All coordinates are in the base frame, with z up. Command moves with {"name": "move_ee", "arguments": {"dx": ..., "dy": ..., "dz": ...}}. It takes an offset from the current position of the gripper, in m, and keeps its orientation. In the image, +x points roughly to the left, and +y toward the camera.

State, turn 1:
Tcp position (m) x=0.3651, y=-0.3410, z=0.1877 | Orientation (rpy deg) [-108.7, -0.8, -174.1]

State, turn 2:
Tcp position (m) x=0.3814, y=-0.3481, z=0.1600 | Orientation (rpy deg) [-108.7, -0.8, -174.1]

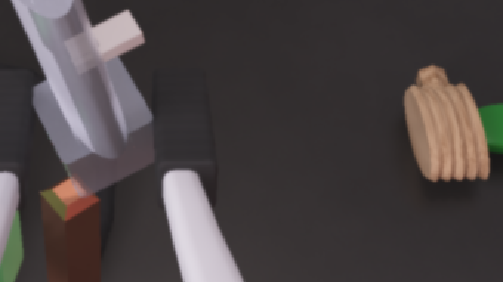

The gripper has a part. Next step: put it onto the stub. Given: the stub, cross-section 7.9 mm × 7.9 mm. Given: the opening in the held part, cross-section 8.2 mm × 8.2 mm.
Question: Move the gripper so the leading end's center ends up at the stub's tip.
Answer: {"name": "move_ee", "arguments": {"dx": 0.0065, "dy": -0.0002, "dz": -0.0165}}

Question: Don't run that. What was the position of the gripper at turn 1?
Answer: x=0.3651, y=-0.3410, z=0.1877

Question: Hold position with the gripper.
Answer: {"name": "move_ee", "arguments": {"dx": 0.0000, "dy": 0.0000, "dz": 0.0000}}
